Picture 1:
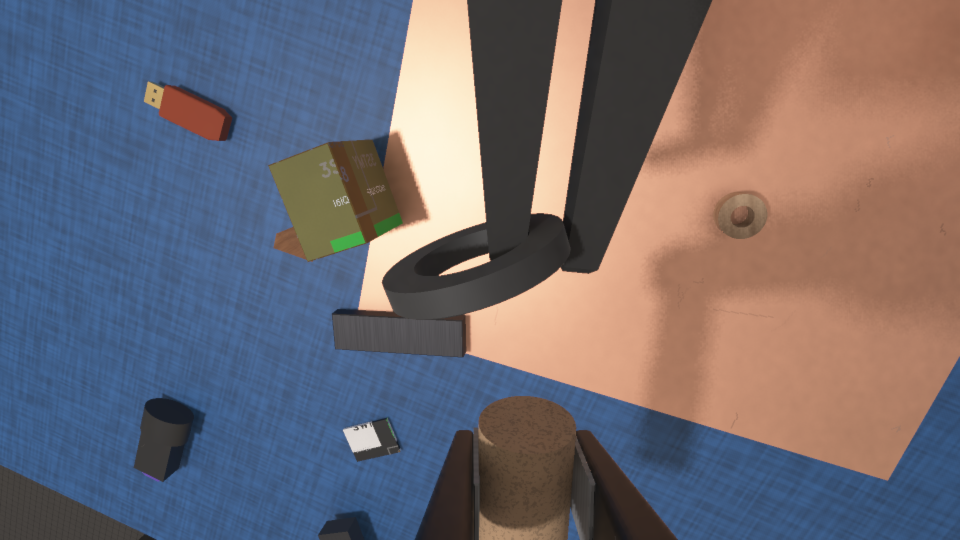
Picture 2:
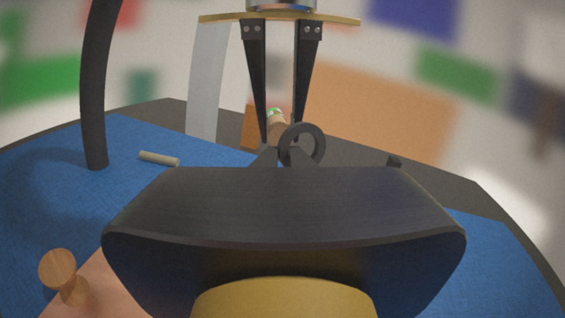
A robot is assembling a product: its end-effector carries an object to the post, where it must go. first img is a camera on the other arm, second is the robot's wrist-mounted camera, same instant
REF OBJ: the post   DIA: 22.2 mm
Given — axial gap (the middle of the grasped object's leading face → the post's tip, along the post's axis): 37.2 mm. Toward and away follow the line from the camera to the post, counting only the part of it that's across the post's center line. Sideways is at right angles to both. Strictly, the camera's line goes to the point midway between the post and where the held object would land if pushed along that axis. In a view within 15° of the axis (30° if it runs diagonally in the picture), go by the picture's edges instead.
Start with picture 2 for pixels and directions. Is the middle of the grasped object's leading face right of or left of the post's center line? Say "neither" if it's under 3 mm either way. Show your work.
Leading end at (300, 146), post at (280, 138)
Gap along the axis ≈ 37.2 mm
Pushed straight on, it lands at (293, 133)
Its miss has a component of 13.3 px right
Scale that way ≈ 1.14 px/mm
Offset = 13.3 / 1.14 = 11.7 mm
So: right

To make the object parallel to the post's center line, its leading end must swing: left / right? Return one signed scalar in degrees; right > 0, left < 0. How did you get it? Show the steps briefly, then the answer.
Leading end at (300, 146)
10 mm back along its center line: (307, 151)
If it were straight, that would be at (303, 151)
The difference has a component of 4.4 px right
At about 1.49 px/mm, that's 4.4 / 1.49 = 3.0 mm
Its rear end leans asin(3.0 / 10) = 17° that way, so its leading end points left
So: 17

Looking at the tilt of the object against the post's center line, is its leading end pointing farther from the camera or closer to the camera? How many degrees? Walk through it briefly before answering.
Leading end at (300, 146)
10 mm back along its center line: (307, 151)
If it were straight, that would be at (303, 151)
The difference has a component of 1.7 px farther from the camera
At about 1.38 px/mm, that's 1.7 / 1.38 = 1.2 mm
Its rear end leans asin(1.2 / 10) = 7° that way, so its leading end points closer to the camera
So: 7 deg closer
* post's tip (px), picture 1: (526, 422)
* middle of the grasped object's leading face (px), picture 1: (479, 274)
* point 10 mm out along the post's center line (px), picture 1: (528, 384)
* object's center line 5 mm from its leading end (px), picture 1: (471, 251)
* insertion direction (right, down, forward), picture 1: [0.00, 0.95, 0.32]
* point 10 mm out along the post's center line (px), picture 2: (281, 141)
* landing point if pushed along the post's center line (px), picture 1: (478, 432)
